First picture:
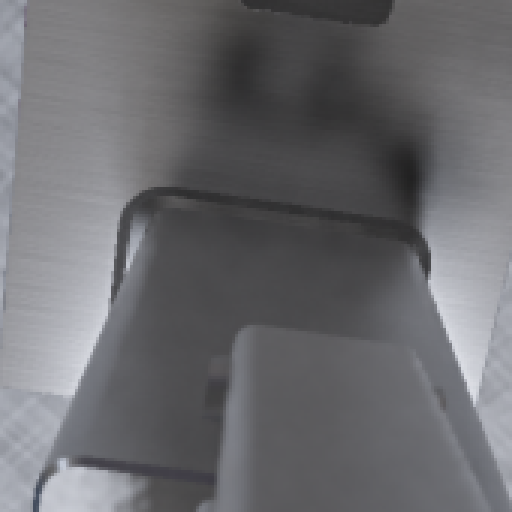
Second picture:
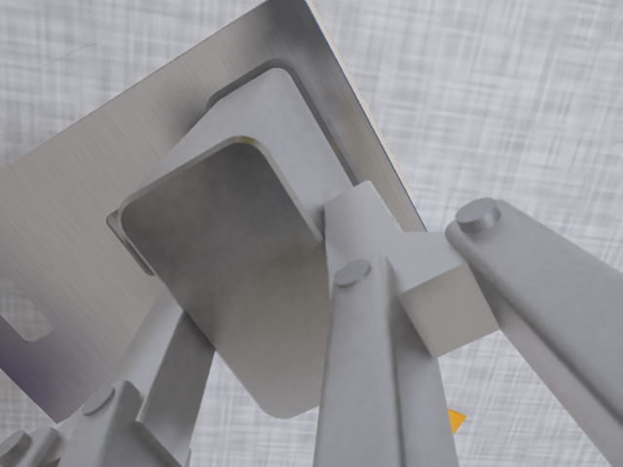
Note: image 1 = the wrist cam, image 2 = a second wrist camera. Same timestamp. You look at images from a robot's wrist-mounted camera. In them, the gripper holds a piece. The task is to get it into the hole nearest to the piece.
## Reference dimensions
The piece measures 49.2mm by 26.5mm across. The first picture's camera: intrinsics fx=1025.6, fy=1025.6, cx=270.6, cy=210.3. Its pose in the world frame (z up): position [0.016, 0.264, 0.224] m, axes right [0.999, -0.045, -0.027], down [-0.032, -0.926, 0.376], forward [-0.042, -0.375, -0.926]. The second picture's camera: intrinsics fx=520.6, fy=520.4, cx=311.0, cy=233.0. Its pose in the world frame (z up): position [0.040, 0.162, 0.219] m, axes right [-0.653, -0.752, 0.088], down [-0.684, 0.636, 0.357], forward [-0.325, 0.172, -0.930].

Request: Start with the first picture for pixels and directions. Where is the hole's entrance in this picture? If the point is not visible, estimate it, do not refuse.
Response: (268, 291)
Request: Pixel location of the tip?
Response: (275, 291)
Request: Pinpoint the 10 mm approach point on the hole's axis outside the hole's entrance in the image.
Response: (267, 311)
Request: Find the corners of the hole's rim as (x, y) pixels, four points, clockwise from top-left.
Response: (133, 191), (426, 234), (395, 385), (116, 345)
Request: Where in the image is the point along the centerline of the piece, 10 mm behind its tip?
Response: (275, 312)
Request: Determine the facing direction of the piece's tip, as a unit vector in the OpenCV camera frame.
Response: [0.01, -0.28, 0.96]
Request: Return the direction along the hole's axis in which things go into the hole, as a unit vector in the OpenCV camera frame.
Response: [0.01, -0.29, 0.96]
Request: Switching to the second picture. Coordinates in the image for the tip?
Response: (286, 154)
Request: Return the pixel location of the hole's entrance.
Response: (289, 157)
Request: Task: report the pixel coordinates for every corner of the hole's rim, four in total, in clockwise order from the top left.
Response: (202, 108), (287, 56), (370, 202), (291, 244)
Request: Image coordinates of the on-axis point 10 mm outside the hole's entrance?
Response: (288, 166)
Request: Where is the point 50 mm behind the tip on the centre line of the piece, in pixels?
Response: (277, 212)
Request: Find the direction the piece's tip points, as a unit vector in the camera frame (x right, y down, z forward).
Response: [0.00, -0.40, 0.91]
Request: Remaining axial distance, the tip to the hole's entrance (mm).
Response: 0.2 mm
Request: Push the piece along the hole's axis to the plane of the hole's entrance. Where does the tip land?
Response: (286, 154)
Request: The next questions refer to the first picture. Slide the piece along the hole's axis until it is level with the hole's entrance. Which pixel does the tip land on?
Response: (275, 290)
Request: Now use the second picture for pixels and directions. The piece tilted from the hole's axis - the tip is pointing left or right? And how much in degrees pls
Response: 0 degrees
